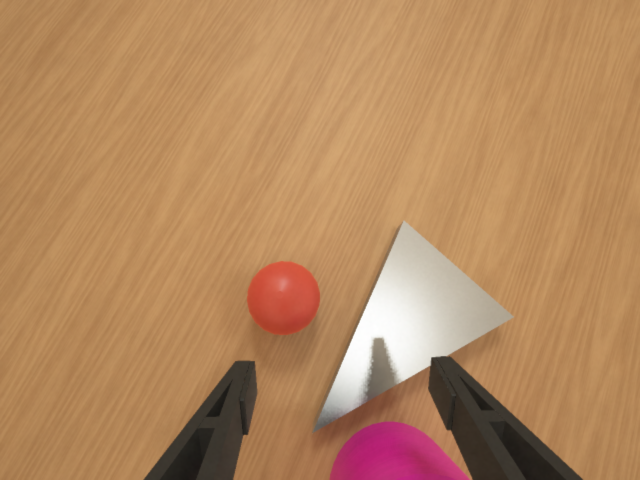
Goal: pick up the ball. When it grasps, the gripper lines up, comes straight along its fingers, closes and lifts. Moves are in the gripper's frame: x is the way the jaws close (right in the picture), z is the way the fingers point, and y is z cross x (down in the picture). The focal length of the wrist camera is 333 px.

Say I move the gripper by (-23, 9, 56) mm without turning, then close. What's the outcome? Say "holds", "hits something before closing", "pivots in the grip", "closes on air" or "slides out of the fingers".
holds

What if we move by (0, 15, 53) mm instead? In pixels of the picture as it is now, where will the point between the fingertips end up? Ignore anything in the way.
(333, 323)

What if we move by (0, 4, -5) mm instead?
(344, 399)
